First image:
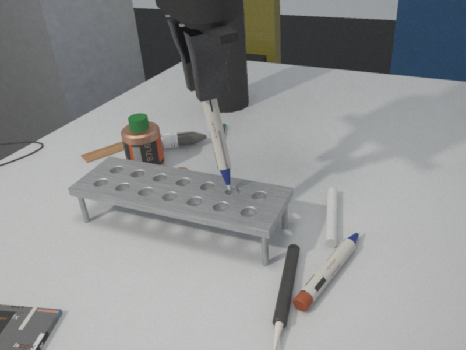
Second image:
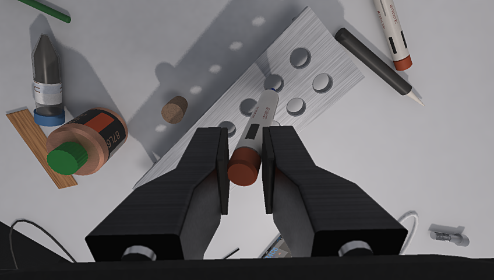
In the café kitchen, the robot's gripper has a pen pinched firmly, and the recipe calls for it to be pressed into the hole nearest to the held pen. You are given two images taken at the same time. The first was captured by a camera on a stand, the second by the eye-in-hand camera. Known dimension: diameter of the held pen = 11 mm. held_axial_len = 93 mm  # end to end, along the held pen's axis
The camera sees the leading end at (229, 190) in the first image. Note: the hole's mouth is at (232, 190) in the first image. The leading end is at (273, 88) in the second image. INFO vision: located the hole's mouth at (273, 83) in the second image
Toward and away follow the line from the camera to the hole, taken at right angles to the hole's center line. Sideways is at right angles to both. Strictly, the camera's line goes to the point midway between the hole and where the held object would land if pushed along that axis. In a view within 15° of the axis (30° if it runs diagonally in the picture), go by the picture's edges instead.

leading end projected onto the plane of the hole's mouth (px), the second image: (273, 87)
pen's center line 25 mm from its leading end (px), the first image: (223, 160)
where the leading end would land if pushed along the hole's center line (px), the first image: (229, 191)
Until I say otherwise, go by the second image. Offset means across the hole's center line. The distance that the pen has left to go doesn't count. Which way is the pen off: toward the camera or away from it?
Away from the camera, 2 mm.
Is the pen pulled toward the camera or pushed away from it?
pushed
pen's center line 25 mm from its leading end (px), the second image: (268, 101)
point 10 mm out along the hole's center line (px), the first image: (231, 180)
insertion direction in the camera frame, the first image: [0.06, 0.86, 0.51]
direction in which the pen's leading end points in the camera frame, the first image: [0.20, 0.92, 0.34]
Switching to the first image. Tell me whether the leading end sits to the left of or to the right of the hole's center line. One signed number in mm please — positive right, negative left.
-2
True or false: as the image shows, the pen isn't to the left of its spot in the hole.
False
